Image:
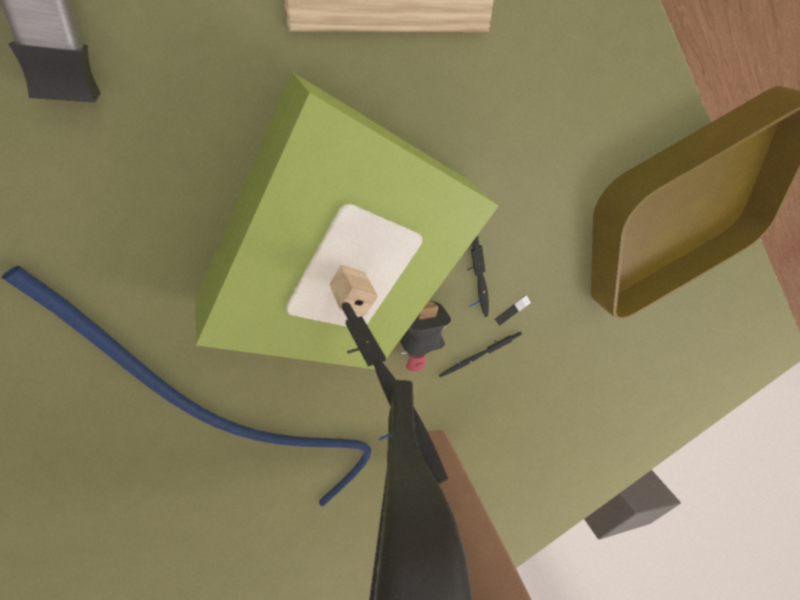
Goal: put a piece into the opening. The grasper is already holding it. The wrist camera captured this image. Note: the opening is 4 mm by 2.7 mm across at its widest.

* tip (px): (344, 303)
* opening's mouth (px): (359, 302)
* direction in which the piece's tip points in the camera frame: [-0.46, -0.66, 0.60]
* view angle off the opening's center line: 44 deg
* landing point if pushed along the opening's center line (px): (343, 302)
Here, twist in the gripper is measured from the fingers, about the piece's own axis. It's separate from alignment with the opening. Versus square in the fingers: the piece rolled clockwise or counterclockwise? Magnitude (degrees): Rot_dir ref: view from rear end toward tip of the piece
Hard to tell from this view: somewhere between 6 deg clockwise and 28 deg counterclockwise. A closer look or another angle would help.
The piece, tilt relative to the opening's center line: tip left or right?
left
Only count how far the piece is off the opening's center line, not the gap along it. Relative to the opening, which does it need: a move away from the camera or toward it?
away
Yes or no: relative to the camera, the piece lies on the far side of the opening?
No
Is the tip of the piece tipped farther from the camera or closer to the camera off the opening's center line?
closer
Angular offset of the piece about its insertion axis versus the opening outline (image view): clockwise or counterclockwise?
counterclockwise
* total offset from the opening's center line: 6.2 mm
